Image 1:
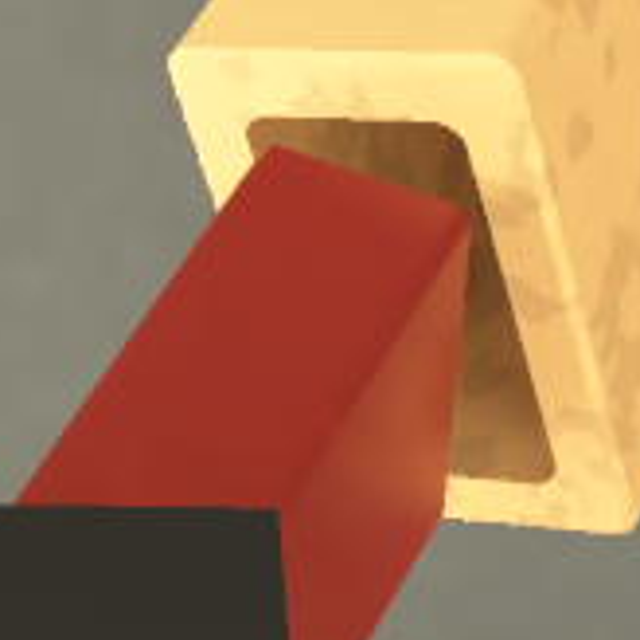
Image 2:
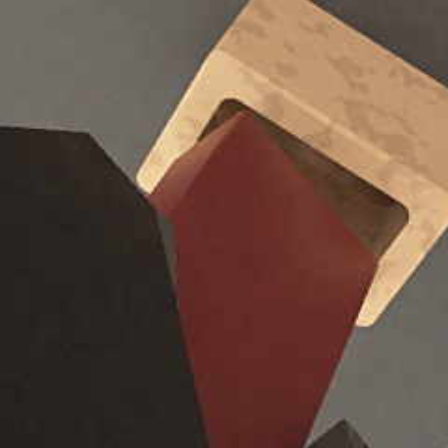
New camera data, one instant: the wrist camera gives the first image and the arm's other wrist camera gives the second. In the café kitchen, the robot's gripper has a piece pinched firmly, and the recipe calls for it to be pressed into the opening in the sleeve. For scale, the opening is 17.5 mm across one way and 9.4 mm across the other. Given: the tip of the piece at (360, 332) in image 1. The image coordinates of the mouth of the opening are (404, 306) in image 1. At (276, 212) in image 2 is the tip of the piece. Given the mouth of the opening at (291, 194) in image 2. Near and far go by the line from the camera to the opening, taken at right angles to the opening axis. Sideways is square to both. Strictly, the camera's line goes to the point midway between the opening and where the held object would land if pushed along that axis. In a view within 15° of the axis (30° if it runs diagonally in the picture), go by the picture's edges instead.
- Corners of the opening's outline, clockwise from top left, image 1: (238, 115), (460, 122), (562, 486), (356, 468)
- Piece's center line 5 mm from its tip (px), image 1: (306, 415)
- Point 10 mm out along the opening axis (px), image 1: (299, 476)
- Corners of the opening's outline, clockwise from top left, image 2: (226, 92), (415, 212), (354, 293), (173, 178)
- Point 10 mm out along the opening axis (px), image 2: (259, 254)
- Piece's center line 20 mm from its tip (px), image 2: (201, 345)
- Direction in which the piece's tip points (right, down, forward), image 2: [0.33, -0.45, 0.83]
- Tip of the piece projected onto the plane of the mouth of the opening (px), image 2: (282, 200)
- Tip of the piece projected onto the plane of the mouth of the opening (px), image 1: (382, 298)

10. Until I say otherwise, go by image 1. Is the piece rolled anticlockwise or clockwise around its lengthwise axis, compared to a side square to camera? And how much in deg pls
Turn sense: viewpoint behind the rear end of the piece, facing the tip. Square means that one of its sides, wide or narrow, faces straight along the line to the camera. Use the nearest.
Anticlockwise, 21°

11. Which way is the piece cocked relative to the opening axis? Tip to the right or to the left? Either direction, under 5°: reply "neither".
neither

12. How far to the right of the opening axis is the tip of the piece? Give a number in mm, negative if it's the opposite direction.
-0.9

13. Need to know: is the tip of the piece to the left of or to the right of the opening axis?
Left

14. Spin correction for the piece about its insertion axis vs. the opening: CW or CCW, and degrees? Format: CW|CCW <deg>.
CCW 19

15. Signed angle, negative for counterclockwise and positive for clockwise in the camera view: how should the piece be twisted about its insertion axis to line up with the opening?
-19°
